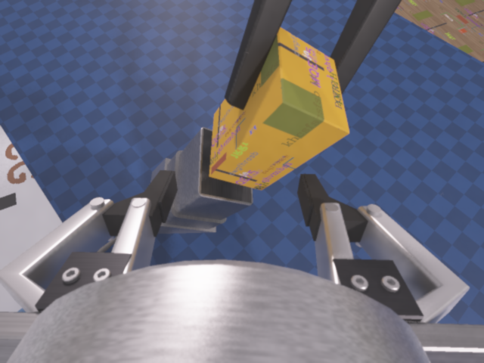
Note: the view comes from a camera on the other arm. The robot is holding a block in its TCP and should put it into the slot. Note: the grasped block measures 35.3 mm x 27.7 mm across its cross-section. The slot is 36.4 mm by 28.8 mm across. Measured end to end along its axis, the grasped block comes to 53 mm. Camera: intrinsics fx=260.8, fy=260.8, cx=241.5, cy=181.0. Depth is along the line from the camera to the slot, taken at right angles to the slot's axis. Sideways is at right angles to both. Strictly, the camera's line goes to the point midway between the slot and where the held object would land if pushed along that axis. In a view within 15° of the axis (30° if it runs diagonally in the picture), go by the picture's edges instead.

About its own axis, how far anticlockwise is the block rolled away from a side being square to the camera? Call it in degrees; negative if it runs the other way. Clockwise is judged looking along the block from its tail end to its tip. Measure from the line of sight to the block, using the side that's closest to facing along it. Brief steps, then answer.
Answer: Across its tip, its midline runs from [212, 144] to [259, 159]
Square to the camera, that would run from [217, 132] to [255, 171]
So it's rolled about 36° anticlockwise
Answer: 36
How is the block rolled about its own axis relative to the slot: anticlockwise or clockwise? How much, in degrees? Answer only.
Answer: 3° clockwise
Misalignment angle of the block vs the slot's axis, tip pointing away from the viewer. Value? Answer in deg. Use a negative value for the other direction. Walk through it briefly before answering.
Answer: If it were straight, the block would be seen about 43° from end-on
It's seen about 42° from end-on
Its tail end leans 43 - 42 = 1° toward the viewer, so its tip points away from the viewer
Answer: 1
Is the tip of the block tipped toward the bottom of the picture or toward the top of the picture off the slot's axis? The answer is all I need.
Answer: down
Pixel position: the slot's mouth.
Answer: [227, 165]
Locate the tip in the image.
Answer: [236, 152]
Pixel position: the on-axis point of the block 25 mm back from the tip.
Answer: [265, 124]
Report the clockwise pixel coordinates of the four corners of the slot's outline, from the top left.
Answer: [203, 128], [249, 143], [251, 203], [200, 193]
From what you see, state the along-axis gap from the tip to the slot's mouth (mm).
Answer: 9.9
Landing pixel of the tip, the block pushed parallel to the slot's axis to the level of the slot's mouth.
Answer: [226, 160]
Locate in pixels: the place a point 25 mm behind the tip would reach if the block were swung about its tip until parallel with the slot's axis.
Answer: [268, 126]
